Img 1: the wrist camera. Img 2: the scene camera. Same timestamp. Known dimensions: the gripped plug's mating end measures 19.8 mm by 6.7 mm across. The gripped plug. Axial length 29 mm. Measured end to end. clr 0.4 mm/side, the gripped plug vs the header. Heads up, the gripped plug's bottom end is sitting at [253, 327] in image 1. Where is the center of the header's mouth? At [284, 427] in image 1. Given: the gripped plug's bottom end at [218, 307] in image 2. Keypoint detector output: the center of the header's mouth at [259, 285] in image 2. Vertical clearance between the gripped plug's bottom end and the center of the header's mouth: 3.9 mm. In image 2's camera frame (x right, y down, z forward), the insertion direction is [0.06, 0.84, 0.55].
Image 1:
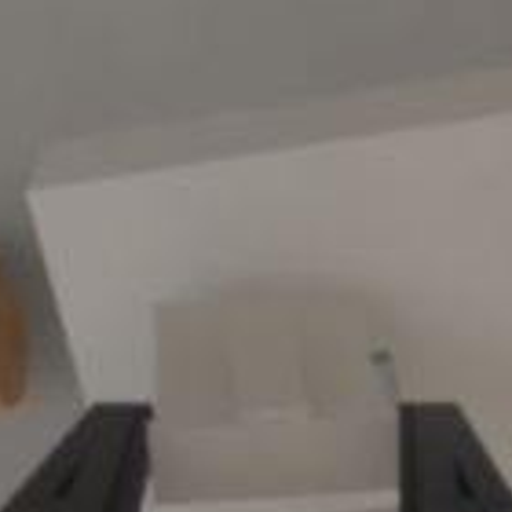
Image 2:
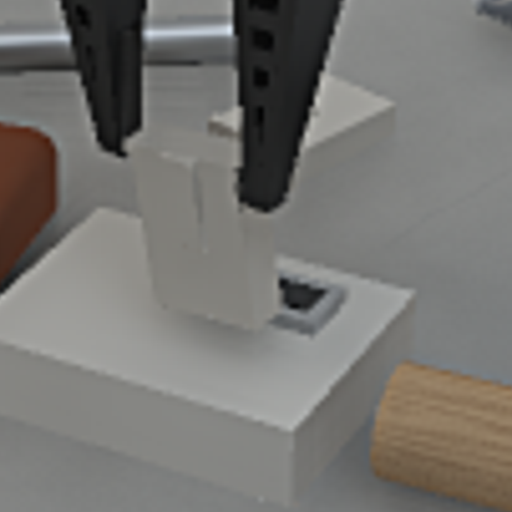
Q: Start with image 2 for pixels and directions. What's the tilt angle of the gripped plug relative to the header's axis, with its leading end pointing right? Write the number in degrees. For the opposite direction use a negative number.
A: 8
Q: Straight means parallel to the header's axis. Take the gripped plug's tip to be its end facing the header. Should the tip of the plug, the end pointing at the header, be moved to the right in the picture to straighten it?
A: No
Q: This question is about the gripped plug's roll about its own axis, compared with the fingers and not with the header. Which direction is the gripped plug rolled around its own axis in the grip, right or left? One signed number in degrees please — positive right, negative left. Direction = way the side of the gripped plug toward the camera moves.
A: 0
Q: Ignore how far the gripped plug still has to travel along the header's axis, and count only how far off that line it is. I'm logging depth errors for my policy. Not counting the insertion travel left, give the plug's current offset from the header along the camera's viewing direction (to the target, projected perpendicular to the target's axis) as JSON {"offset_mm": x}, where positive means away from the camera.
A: {"offset_mm": -13}
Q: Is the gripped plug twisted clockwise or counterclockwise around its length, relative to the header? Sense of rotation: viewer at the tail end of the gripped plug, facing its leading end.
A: Clockwise
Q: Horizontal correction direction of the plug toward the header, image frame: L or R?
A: R
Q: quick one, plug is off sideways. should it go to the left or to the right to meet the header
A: to the right
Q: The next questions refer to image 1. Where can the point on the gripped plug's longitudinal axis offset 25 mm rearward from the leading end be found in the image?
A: [272, 441]
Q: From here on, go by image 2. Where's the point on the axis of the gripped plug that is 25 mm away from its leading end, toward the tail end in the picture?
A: [197, 165]
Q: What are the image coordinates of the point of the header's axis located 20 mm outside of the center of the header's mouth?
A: [261, 176]
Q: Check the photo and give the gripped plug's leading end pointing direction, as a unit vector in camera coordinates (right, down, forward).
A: [0.19, 0.84, 0.50]
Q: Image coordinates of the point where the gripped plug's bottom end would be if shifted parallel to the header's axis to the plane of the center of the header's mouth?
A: [218, 328]
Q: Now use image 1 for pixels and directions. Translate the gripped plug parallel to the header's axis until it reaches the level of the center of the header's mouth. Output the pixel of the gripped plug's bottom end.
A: [256, 310]
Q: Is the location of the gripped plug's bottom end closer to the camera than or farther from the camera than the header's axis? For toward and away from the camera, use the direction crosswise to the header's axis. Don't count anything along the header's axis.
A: Closer
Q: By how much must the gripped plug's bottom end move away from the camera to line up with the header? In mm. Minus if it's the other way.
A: 14
